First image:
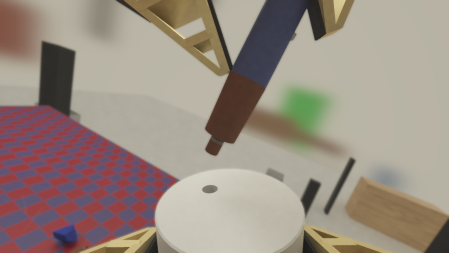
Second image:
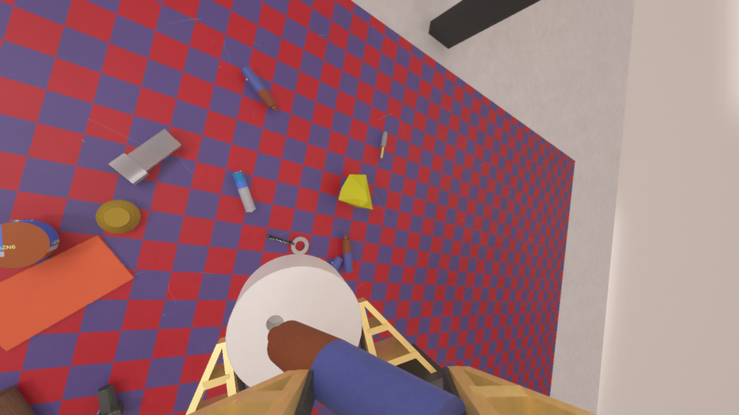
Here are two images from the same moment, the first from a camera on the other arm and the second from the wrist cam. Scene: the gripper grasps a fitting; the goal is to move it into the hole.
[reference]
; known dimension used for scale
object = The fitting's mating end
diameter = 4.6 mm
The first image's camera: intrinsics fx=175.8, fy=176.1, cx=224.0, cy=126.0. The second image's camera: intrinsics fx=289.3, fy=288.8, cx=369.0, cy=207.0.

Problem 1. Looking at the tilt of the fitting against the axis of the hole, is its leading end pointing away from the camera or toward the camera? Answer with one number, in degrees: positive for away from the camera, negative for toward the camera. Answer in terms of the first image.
5
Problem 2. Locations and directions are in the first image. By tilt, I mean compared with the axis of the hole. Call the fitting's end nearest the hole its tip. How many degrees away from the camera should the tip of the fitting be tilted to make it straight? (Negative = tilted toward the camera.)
-5°
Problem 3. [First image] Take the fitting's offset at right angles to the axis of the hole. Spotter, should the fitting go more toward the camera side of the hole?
Yes
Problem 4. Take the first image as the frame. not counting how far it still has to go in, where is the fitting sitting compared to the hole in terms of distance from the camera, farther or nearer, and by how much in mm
farther, 1.9 mm
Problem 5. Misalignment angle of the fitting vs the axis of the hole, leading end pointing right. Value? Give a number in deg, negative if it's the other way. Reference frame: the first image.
-27
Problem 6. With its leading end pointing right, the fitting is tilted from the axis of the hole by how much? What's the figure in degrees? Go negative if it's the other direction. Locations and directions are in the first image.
-27
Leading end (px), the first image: [211, 152]
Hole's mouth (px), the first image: [209, 188]
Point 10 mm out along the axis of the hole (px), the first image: [208, 160]
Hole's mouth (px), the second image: [275, 323]
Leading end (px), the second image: [275, 334]
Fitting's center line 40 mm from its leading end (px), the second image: [387, 403]
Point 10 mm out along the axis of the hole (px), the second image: [274, 339]
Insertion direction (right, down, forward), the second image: [-0.29, -0.04, 0.96]
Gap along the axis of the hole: 12.0 mm
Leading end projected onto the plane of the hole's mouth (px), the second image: [275, 316]
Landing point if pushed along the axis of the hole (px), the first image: [212, 185]
